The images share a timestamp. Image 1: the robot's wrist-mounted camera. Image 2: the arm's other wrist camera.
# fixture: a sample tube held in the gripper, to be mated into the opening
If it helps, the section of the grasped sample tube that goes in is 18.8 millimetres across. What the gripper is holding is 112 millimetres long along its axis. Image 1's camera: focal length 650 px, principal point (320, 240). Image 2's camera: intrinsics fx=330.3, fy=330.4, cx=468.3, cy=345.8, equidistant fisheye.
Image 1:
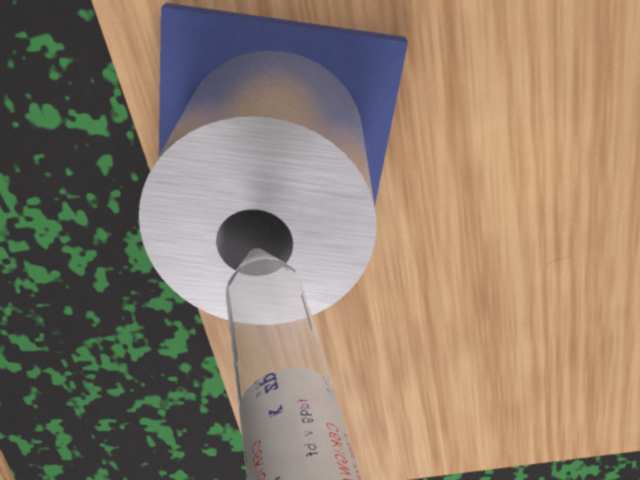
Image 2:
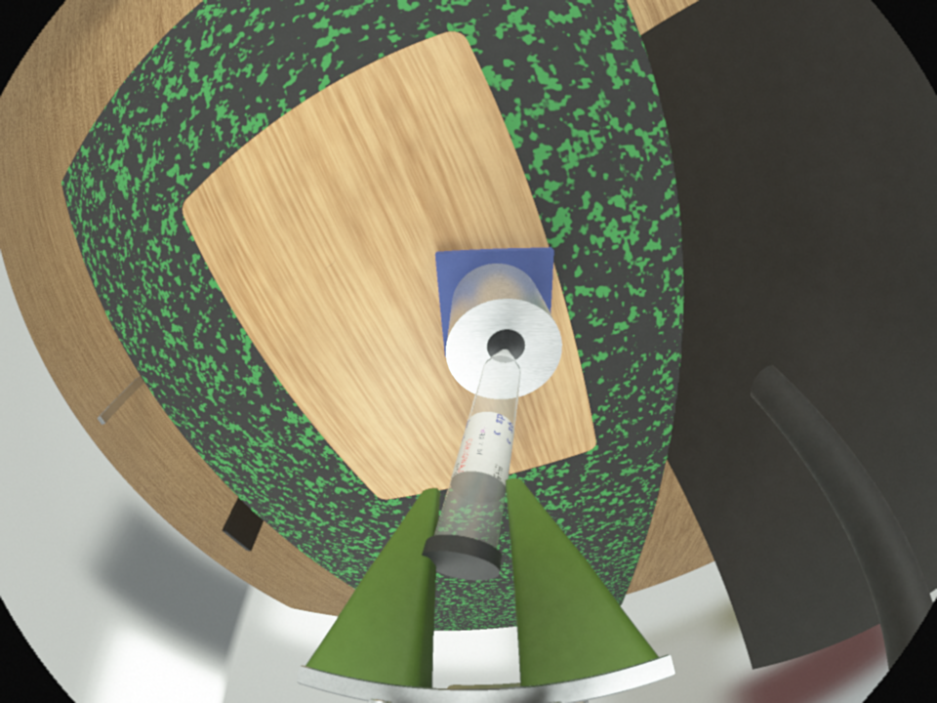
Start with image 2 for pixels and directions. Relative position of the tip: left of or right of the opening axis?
left
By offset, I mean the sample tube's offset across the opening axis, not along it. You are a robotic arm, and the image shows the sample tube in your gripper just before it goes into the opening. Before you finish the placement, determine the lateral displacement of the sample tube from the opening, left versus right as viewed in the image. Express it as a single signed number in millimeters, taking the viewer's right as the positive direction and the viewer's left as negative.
-1.1 mm
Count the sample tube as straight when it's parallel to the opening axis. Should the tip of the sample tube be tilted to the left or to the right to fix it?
The tip should be tilted to the left.
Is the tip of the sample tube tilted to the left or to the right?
The tip is tilted to the right.
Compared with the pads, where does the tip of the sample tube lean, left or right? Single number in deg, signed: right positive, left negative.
11.1
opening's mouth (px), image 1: (254, 243)
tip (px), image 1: (256, 256)
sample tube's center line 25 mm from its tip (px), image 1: (268, 311)
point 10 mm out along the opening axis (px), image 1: (251, 262)
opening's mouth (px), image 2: (506, 346)
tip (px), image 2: (505, 353)
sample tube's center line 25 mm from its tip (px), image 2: (499, 382)
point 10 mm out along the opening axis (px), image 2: (507, 356)
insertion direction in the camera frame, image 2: [0.00, -0.50, 0.87]
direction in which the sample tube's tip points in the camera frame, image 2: [0.19, -0.52, 0.83]
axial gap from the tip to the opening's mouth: 6.5 mm
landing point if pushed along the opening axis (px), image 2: (504, 346)
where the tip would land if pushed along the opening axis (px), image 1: (258, 243)
